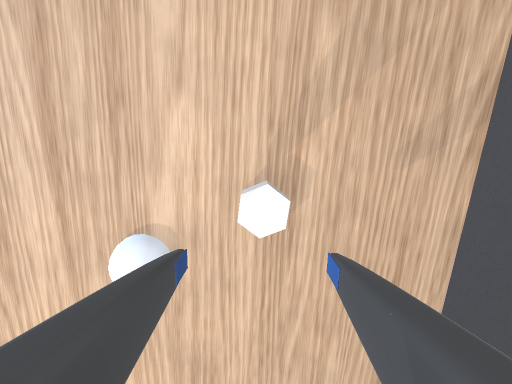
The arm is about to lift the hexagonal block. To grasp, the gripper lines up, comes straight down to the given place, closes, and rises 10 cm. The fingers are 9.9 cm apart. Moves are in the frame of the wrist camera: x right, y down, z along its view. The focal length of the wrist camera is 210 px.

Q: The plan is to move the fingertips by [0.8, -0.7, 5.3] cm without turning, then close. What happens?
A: It slips out as the fingers close.

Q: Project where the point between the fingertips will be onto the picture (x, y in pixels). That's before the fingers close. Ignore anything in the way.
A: [264, 235]
